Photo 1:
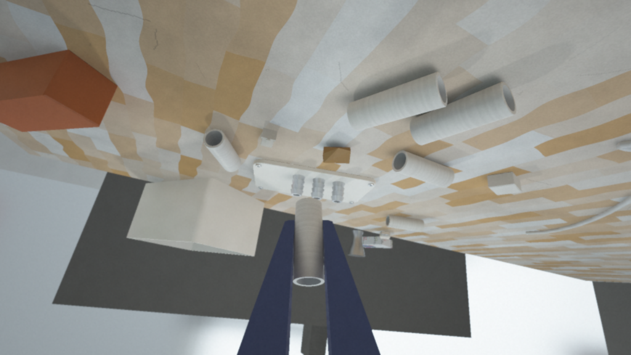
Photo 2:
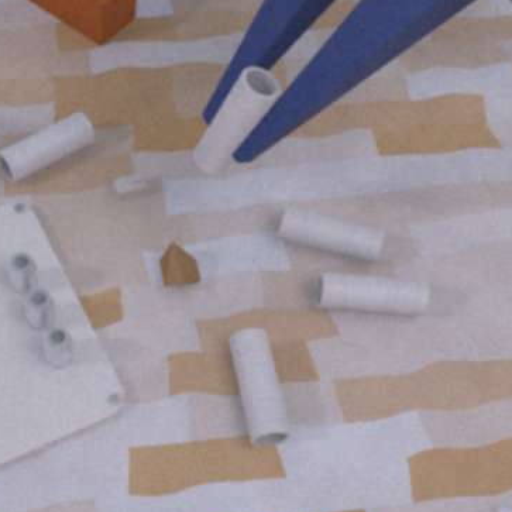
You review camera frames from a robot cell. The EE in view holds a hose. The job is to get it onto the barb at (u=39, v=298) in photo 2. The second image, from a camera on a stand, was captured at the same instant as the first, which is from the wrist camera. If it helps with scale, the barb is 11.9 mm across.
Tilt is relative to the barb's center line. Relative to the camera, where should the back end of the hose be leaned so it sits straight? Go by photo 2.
Toward the camera
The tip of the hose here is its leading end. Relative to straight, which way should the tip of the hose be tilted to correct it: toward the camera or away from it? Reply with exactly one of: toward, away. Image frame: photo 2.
away
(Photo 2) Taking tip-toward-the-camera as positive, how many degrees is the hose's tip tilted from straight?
4 degrees
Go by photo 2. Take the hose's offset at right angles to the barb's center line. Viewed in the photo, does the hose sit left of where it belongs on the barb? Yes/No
No
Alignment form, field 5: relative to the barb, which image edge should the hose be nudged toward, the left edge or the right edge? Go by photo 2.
Left edge
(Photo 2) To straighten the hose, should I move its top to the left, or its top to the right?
Top to the left
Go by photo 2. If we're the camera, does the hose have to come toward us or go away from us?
toward us
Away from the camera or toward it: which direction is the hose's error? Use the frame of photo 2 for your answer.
Away from the camera.
